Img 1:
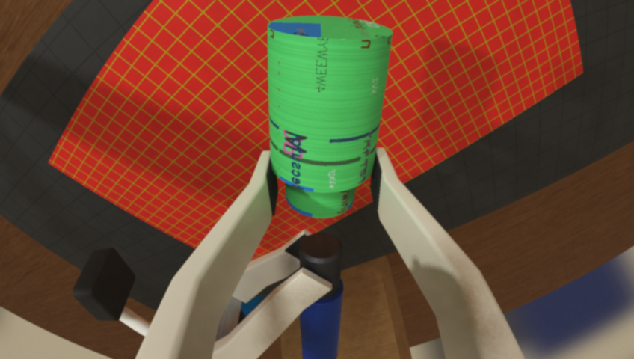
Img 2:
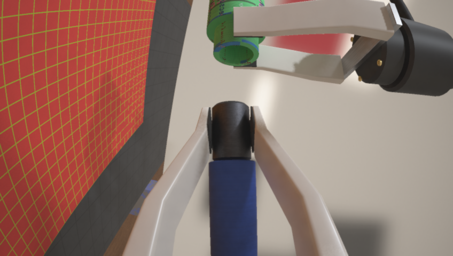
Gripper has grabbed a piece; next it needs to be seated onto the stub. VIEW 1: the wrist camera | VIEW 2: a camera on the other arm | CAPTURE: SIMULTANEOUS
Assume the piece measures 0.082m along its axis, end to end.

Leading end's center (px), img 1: (319, 195)
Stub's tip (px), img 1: (320, 245)
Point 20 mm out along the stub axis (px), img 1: (320, 219)
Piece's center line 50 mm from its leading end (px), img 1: (325, 102)
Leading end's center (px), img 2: (236, 55)
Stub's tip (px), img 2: (230, 106)
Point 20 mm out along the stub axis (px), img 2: (229, 79)
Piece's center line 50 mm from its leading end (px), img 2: (236, 7)
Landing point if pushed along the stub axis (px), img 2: (238, 105)
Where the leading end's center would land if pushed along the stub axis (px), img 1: (319, 251)
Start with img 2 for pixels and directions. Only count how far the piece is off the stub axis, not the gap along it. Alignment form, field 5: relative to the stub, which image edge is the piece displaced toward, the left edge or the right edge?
Right edge
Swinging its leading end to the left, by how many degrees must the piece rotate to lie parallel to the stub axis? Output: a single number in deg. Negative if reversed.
-3.0
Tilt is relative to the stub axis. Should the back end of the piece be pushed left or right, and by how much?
Left, 3.0°
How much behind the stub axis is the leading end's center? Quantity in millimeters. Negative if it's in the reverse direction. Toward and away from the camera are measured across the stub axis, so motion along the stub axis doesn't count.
-1
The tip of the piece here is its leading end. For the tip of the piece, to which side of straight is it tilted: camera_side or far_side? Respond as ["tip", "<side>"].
["tip", "camera_side"]
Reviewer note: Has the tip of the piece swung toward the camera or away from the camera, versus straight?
The tip has swung 2.7° toward the camera.
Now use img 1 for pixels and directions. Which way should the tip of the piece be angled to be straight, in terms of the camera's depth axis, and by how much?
Toward the camera, 3.1°
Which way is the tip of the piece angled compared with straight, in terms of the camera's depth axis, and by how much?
Away from the camera, 3.1°
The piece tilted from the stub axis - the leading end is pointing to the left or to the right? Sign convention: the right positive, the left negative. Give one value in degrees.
-2.7
